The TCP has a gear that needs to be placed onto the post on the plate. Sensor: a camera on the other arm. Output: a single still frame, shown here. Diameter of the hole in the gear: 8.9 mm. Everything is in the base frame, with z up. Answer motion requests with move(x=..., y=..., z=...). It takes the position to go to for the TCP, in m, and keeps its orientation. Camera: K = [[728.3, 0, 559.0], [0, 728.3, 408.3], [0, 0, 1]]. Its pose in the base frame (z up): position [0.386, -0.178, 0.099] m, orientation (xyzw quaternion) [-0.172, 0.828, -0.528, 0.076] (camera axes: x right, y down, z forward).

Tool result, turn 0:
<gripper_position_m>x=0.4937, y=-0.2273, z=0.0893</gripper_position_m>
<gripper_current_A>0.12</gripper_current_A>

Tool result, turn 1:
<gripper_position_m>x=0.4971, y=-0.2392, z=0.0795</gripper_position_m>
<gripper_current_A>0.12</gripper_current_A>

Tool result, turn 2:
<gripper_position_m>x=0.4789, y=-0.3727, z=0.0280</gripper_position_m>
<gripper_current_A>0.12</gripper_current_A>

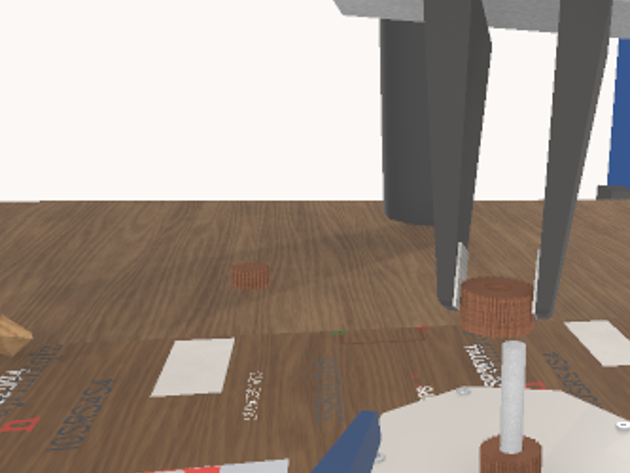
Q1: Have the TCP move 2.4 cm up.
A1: move(x=0.4789, y=-0.3727, z=0.0520)
